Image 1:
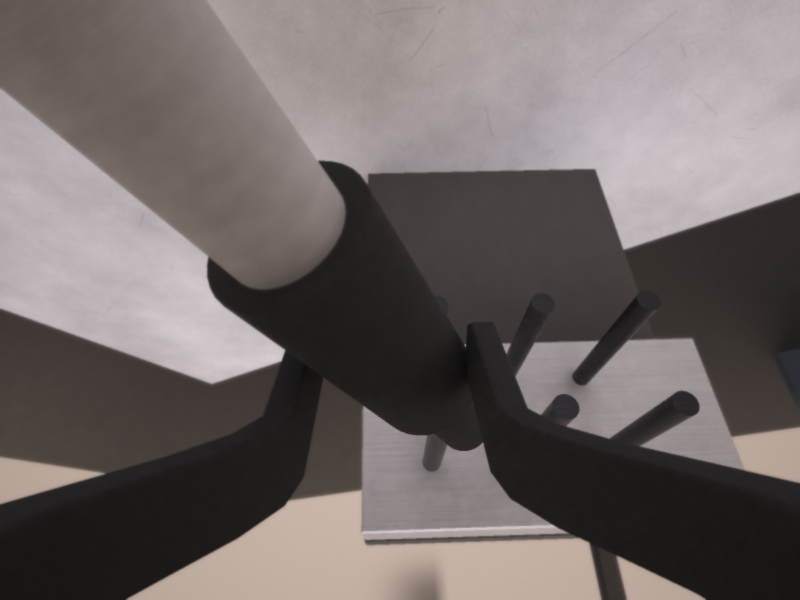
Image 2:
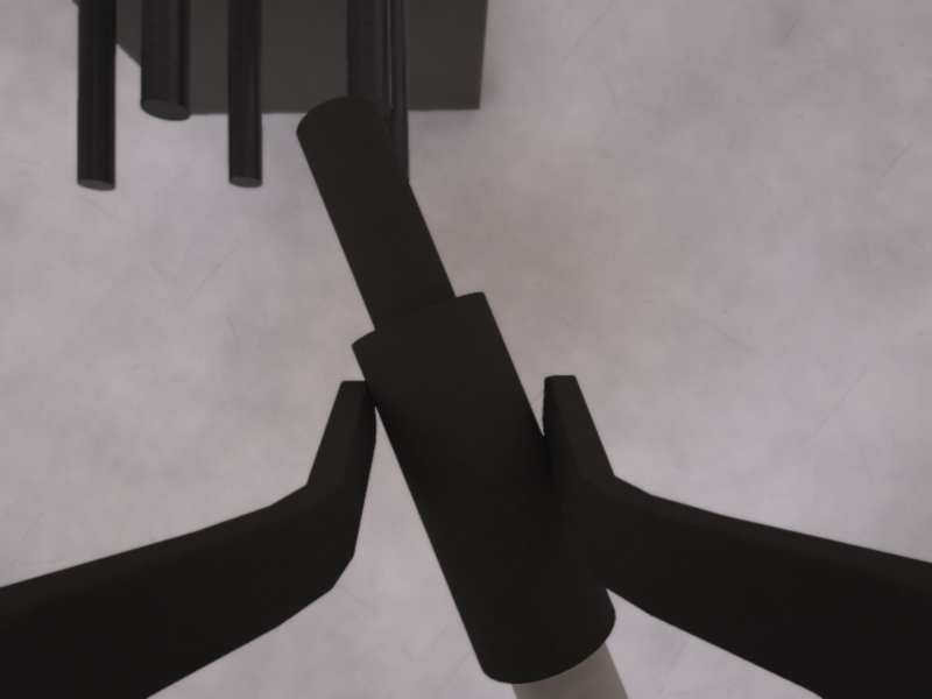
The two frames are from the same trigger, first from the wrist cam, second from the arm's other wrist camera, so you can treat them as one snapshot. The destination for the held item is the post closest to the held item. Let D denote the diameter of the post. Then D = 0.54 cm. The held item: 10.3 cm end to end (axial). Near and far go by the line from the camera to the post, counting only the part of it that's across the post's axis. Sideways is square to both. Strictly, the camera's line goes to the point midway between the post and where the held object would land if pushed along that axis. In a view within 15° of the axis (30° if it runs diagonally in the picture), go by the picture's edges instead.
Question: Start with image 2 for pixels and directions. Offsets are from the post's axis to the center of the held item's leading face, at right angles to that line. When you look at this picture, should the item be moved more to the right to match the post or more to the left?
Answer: right

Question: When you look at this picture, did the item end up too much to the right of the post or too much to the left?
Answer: left

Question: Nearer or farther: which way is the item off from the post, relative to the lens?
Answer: Nearer

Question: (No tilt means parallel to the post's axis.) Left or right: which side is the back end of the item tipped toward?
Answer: Right
